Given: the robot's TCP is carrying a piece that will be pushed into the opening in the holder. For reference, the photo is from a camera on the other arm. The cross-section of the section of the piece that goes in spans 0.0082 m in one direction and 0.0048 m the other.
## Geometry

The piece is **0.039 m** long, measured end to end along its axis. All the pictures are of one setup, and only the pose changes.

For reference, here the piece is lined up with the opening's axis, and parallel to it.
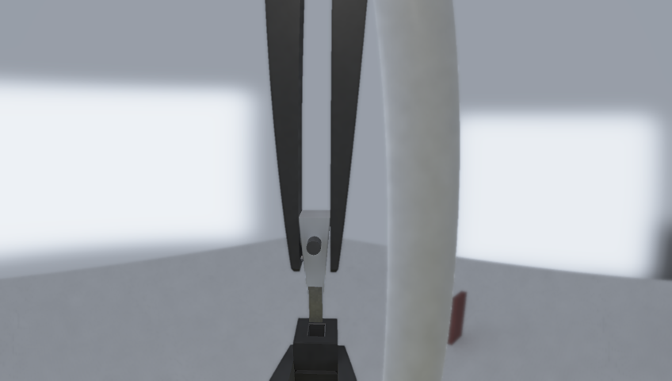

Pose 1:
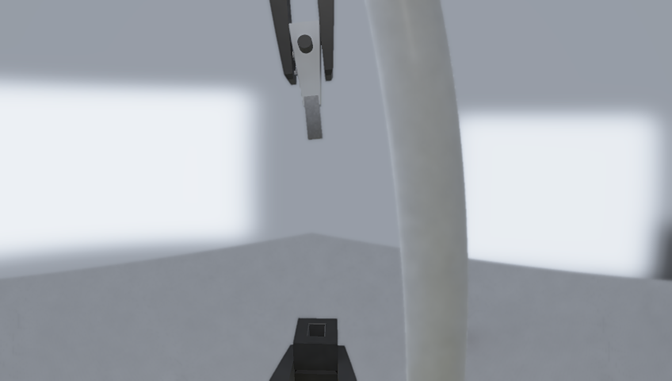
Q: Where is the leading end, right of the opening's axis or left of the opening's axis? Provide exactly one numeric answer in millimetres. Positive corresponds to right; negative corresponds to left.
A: 0.1

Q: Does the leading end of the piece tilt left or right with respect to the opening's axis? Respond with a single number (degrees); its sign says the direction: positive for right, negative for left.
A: 6

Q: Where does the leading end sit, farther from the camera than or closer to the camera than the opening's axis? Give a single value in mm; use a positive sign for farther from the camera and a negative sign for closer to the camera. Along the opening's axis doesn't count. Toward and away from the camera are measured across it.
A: 1.5
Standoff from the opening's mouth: 69.2 mm

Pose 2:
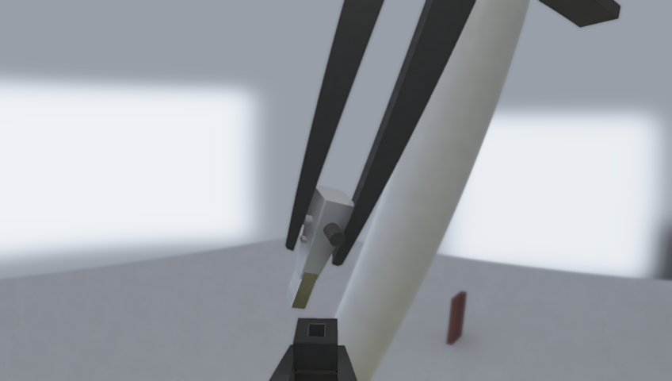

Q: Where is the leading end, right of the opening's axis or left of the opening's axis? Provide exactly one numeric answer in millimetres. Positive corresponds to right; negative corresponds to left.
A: -7.2

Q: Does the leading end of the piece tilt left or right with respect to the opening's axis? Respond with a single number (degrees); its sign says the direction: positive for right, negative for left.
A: -19

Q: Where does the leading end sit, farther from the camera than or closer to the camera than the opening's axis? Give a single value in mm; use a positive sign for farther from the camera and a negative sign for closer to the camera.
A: -8.7
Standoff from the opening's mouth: 16.1 mm

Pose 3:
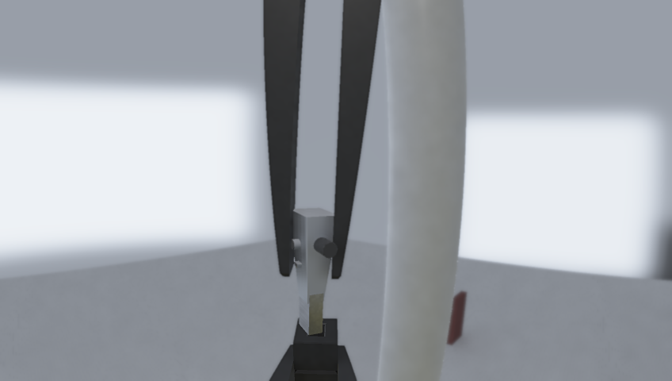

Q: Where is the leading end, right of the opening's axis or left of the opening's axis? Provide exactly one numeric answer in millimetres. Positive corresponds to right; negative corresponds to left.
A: -2.1

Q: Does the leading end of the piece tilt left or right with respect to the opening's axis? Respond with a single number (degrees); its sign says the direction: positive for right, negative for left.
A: -2

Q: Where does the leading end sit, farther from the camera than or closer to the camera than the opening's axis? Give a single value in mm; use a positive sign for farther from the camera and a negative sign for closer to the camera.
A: -14.0
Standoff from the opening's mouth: 8.4 mm
